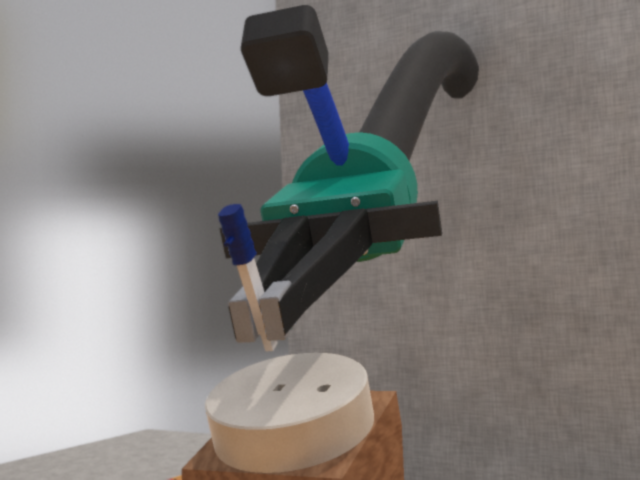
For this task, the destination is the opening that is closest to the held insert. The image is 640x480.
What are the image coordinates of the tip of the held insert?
x=271, y=347

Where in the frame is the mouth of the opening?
x=279, y=387

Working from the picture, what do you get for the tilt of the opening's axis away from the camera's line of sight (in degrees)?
65.9

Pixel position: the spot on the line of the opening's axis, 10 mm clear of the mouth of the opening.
x=274, y=365

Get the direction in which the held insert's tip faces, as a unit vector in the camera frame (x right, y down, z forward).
[0.23, 0.89, 0.40]

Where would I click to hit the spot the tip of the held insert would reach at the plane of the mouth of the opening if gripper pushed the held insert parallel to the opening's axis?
x=280, y=389

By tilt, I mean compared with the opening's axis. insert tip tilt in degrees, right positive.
4.7

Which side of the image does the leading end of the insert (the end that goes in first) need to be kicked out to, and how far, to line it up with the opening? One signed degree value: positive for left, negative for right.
4.7°

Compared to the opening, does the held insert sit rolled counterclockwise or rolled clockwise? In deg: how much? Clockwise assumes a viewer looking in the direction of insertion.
Can't tell exactly from this view: somewhere between 18.0° clockwise and 15.0° counterclockwise. I'd look again from closer, or from another side.

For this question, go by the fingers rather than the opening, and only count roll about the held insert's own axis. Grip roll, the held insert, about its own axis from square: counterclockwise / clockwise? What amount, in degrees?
Unclear from this view: probably between 10.0° clockwise and 24.0° counterclockwise. I'd look again from closer, or from another side.

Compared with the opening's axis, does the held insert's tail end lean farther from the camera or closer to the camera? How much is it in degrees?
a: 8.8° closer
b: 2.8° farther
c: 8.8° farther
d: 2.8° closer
a

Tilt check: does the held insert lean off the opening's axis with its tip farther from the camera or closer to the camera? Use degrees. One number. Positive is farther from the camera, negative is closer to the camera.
8.8

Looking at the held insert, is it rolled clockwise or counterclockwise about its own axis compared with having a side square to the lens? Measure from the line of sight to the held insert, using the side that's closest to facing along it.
clockwise
